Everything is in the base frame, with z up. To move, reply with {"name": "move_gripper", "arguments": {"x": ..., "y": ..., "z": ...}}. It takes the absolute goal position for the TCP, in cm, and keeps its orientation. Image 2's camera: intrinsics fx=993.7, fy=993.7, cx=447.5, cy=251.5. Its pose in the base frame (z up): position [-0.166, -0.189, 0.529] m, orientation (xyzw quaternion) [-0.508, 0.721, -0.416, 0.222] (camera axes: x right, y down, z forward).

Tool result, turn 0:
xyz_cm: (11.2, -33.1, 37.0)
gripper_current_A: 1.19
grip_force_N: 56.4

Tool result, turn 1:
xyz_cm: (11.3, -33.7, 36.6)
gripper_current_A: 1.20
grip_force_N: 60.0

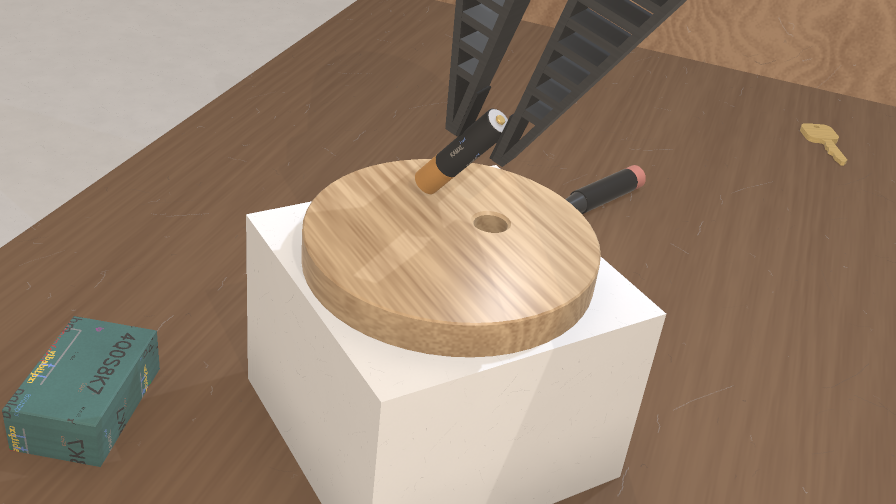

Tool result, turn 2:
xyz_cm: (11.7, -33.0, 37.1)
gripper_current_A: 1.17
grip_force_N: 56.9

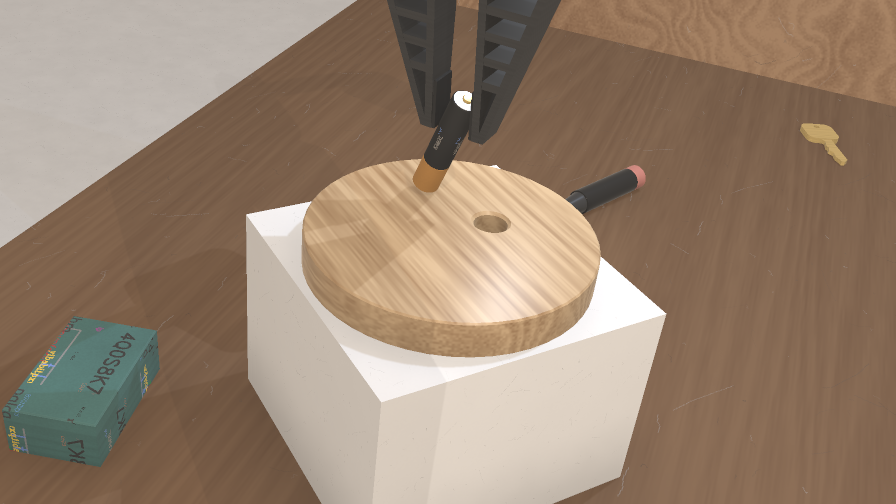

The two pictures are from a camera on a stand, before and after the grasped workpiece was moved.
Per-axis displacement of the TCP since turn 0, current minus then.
(0.5, 0.1, 0.1)
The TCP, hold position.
{"name": "move_gripper", "arguments": {"x": 11.7, "y": -33.0, "z": 37.1}}
